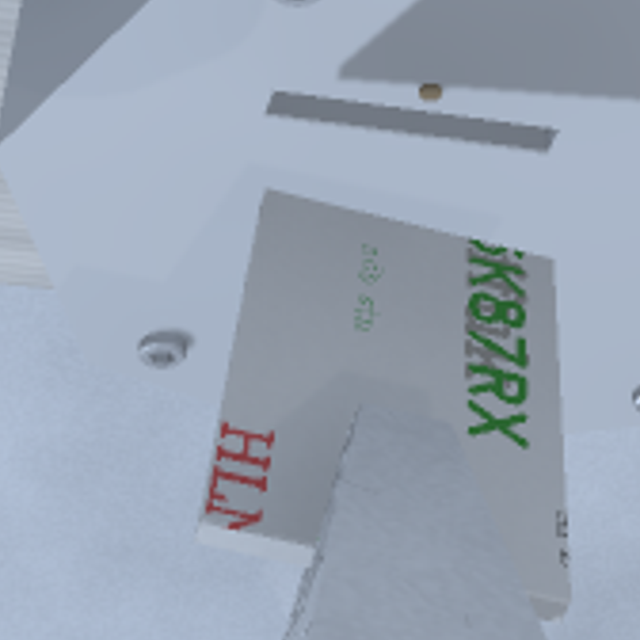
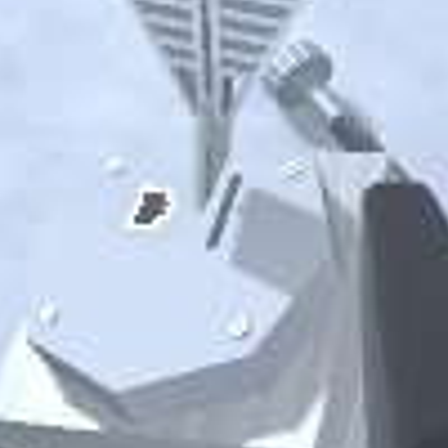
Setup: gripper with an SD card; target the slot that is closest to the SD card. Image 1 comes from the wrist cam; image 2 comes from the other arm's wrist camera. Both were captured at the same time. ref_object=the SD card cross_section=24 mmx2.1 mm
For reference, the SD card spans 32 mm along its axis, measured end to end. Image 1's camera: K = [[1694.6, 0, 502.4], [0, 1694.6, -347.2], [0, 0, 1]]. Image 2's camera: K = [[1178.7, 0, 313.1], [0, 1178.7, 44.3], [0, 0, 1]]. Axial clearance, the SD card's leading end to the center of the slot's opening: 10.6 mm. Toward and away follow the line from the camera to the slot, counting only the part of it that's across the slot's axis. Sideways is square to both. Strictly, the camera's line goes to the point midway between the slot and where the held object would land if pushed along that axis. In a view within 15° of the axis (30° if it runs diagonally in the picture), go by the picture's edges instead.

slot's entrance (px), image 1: (415, 123)
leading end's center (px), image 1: (407, 232)
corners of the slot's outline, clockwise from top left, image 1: (275, 92), (560, 131), (548, 153), (266, 115)
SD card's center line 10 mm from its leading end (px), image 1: (401, 321)
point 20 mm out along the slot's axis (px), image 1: (423, 343)
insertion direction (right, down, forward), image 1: [-0.07, -0.62, 0.78]
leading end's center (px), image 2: (213, 181)
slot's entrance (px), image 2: (224, 209)
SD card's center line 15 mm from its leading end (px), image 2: (214, 139)
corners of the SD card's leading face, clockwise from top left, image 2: (224, 151), (231, 153), (202, 213), (194, 211)
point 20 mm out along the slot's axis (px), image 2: (201, 161)
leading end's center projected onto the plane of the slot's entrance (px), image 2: (225, 206)
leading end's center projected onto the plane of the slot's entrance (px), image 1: (404, 121)

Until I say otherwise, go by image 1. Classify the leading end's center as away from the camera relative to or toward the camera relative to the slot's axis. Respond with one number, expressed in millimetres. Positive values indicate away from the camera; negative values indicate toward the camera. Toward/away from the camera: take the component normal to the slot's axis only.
0

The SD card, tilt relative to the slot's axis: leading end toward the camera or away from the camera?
away

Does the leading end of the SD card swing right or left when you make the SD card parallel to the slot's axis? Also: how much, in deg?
4° left

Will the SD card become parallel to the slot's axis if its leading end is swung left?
yes

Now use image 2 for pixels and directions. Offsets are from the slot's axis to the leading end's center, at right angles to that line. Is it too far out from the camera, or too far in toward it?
Too far out from the camera, 1 mm.

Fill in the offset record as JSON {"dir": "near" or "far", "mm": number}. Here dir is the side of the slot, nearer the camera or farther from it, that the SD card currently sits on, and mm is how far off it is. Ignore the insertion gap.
{"dir": "far", "mm": 1}
